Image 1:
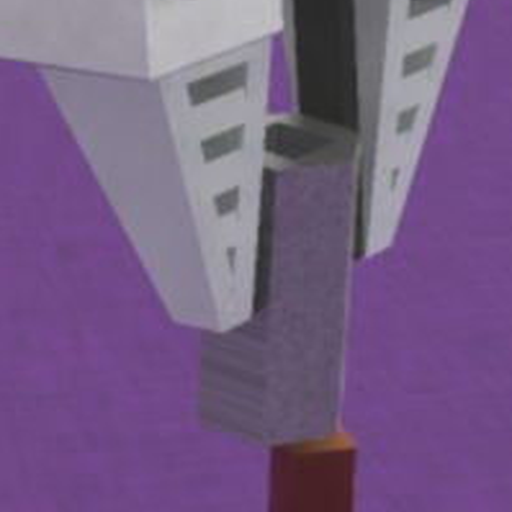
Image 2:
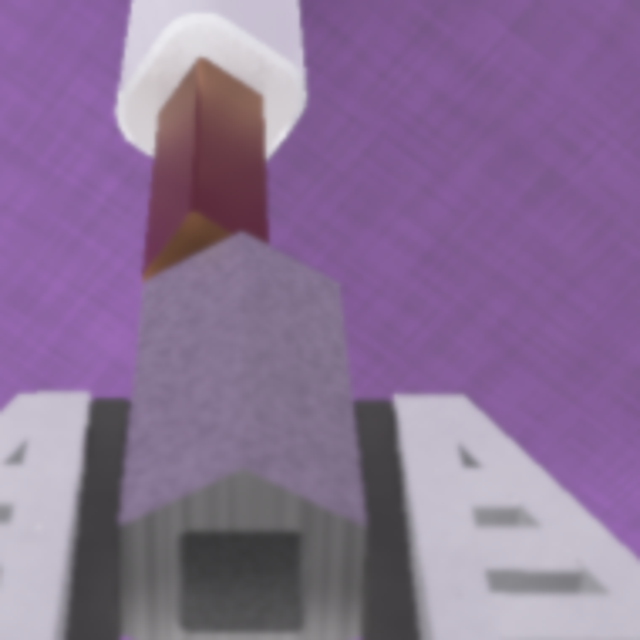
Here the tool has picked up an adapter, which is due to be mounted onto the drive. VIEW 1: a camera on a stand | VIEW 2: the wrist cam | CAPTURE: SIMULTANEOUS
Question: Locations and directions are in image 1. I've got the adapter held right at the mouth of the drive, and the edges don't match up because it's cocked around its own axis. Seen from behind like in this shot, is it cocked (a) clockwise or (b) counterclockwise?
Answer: b
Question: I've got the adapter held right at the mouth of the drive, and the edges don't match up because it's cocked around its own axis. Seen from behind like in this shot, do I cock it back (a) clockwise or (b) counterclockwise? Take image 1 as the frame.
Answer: a
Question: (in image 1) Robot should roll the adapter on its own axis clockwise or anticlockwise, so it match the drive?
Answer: clockwise
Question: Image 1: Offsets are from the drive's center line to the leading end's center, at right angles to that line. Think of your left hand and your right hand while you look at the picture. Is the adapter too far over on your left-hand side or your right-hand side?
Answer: It's too far over on the left-hand side.
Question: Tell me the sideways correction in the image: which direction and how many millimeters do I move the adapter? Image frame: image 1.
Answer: Right, 4.0 mm
